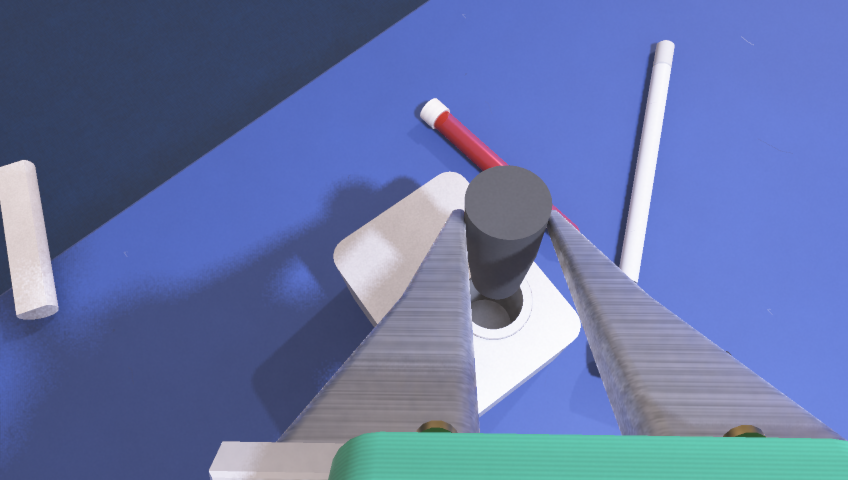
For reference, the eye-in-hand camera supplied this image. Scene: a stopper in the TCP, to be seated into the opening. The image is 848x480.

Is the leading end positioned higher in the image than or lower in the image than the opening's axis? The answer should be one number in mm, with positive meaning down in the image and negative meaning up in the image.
-0.5
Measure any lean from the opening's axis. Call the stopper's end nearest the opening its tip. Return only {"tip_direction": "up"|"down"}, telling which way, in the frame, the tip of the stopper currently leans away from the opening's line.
{"tip_direction": "down"}
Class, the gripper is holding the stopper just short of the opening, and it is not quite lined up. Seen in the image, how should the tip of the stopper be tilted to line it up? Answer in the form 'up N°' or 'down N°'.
up 9°
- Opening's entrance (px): (492, 298)
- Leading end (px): (496, 276)
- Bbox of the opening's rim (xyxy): [461, 269, 523, 329]
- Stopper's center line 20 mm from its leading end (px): (501, 247)
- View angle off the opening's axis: 15°
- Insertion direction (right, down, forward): [0.03, 0.34, 0.94]
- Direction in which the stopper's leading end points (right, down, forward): [0.03, 0.48, 0.88]
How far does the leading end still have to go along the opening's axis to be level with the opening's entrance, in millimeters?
Can't tell exactly when looking along the axis: about 8 to 32 mm. A look from the side would settle it.
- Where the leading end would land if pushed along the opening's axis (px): (490, 297)
